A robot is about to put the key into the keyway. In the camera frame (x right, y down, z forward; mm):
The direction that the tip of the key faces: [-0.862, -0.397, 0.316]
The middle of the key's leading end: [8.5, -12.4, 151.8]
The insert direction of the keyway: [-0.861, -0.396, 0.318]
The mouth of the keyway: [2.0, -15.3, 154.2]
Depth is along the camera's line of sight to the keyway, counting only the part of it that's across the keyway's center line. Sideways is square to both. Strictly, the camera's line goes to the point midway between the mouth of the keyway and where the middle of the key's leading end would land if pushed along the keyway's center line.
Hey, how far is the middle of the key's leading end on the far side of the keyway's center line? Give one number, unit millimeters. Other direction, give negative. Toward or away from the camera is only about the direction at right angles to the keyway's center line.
0.0
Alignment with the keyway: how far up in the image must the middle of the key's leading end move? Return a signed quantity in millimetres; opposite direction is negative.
0.0
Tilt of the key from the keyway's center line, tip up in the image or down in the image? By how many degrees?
0 deg
